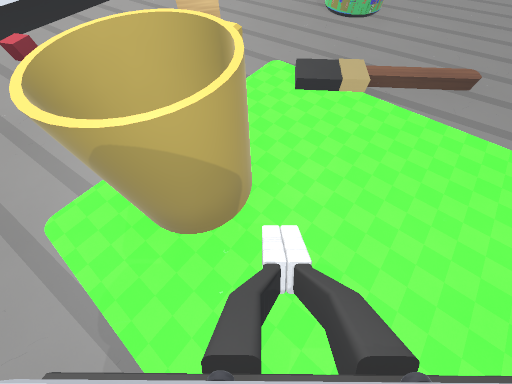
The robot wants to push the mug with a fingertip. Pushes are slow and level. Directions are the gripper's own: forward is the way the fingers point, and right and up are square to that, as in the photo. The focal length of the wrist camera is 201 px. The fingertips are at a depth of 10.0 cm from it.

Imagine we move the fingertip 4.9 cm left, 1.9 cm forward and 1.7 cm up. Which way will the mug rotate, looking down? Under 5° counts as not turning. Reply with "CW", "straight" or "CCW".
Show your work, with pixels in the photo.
The push goes from [279, 239] to [190, 195].
In the photo, it goes mostly left.
The center of mass is at [187, 140]. Projected to the push's height, it's at [191, 150].
The push's line passes below the center of mass.
Pushing left, below the center of mass, turns it clockwise.
Answer: CW

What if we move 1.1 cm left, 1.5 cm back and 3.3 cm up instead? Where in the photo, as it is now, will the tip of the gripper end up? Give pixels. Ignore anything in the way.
[257, 183]

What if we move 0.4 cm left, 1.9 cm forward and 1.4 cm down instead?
[269, 243]

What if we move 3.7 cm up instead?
[281, 165]

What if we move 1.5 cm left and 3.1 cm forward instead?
[251, 213]

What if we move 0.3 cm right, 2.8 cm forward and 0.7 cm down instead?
[280, 226]

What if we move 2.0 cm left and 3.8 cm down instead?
[242, 298]
